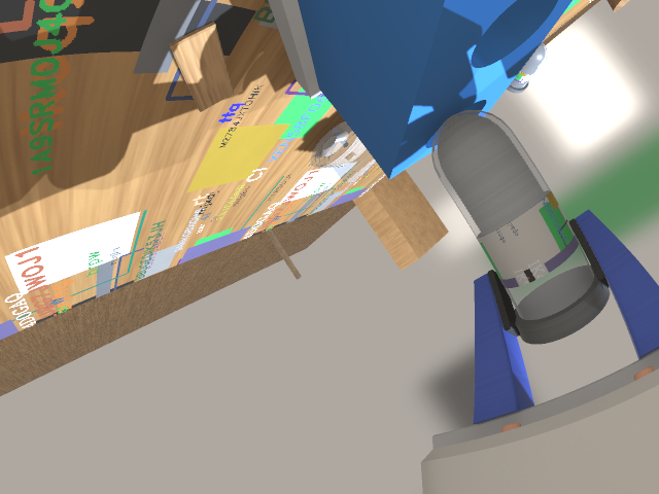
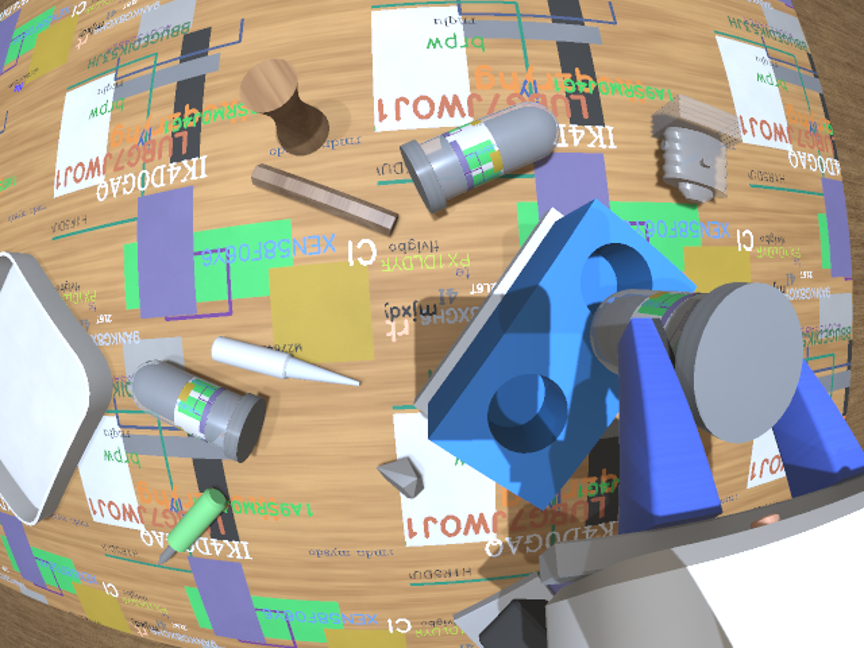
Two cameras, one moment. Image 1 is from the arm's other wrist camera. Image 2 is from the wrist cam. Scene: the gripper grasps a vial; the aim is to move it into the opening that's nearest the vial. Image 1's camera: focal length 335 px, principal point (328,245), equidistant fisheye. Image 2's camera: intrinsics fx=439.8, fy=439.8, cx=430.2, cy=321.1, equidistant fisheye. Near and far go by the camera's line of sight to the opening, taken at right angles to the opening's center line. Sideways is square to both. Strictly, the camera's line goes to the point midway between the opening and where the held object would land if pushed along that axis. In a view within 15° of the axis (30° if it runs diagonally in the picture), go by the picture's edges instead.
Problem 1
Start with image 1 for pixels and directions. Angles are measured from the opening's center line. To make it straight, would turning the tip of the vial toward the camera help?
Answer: Yes

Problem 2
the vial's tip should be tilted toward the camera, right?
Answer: yes

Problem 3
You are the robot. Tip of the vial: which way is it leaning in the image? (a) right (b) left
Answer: a

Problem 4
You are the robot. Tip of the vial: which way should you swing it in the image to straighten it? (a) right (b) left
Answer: b

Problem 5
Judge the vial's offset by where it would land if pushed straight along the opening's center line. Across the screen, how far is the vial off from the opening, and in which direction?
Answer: 0.7 mm to the left

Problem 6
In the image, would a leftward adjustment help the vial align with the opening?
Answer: No

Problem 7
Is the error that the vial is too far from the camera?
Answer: No

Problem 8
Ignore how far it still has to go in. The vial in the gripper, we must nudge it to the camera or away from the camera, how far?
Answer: Away from the camera, 16.1 mm.

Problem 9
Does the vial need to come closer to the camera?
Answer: No.
